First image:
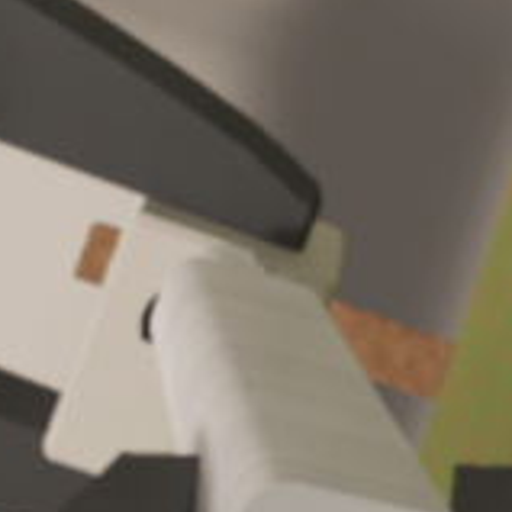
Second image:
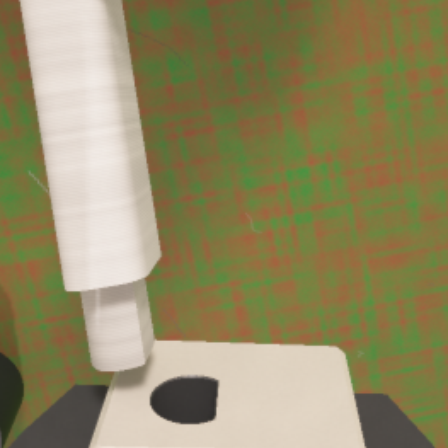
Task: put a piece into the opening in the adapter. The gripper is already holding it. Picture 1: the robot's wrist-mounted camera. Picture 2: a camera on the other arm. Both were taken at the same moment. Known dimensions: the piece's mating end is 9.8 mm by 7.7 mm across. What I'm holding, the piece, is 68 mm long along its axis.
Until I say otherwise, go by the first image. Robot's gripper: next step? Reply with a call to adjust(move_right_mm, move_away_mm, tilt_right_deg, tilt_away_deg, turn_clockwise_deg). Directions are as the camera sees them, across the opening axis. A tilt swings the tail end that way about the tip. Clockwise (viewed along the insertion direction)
adjust(-2.6, 8.5, -12, 12, 0)
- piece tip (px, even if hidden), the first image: (223, 285)
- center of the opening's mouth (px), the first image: (185, 327)
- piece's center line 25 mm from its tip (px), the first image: (255, 360)
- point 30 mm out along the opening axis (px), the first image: (135, 469)
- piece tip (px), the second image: (129, 357)
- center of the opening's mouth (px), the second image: (191, 398)
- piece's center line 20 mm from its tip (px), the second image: (106, 209)
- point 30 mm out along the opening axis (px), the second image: (201, 181)
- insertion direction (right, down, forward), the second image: [-0.07, 0.98, 0.19]
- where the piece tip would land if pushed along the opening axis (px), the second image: (128, 386)
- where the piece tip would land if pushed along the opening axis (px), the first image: (228, 270)
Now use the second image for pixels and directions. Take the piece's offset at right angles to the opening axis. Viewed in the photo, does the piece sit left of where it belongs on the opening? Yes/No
Yes
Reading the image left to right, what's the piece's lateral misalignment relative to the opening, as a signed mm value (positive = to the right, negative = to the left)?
-8.3 mm
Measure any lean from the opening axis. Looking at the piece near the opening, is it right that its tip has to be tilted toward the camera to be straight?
No
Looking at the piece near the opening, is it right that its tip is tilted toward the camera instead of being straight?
Yes
